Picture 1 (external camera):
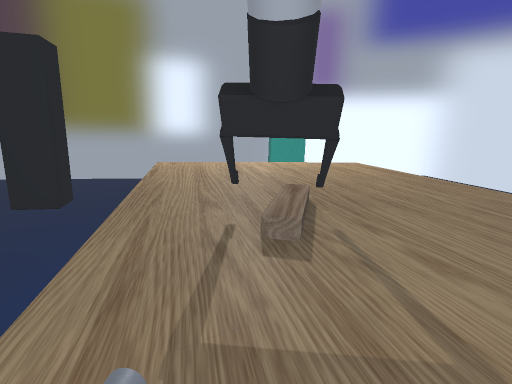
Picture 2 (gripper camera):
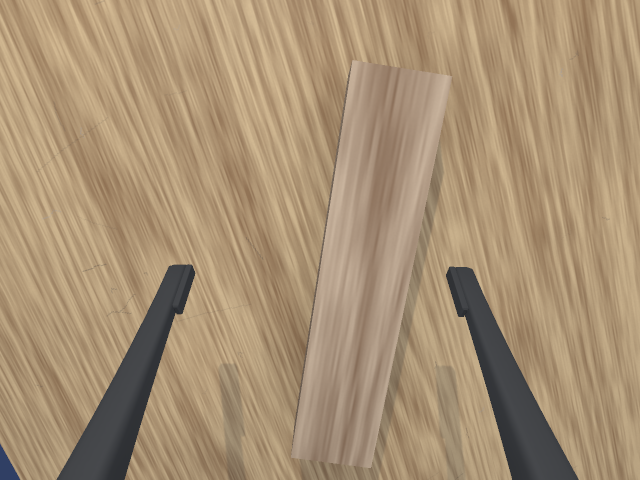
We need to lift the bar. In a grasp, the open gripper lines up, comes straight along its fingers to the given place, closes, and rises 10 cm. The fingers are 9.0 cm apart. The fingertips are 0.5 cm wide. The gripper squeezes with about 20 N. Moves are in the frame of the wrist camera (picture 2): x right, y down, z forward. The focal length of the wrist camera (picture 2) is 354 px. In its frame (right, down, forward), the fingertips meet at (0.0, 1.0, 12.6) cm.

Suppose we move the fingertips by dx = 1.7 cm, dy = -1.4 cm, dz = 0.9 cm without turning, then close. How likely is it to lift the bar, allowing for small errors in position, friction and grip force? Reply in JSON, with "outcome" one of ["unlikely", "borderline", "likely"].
{"outcome": "likely"}

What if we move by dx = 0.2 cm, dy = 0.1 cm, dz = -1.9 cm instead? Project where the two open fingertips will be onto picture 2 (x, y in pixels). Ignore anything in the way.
(178, 274) and (475, 277)

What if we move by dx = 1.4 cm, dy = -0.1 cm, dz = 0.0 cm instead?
(233, 265) and (486, 267)

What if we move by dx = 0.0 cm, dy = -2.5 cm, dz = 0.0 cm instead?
(194, 198) and (447, 200)
